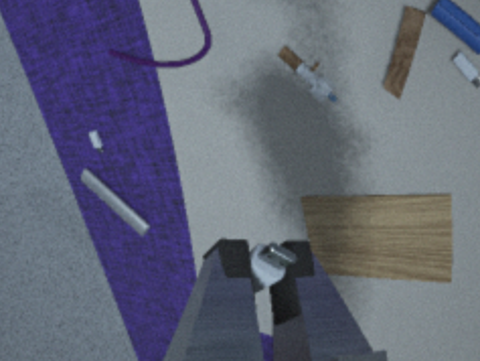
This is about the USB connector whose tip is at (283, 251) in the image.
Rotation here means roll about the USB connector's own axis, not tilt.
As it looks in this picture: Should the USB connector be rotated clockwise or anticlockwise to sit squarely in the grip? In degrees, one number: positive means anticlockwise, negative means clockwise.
28
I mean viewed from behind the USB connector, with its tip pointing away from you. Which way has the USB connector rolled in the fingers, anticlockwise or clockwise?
anticlockwise
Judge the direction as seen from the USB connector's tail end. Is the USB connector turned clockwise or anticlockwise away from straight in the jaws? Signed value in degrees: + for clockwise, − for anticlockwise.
-28
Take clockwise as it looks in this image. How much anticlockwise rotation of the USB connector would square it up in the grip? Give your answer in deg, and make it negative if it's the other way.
28
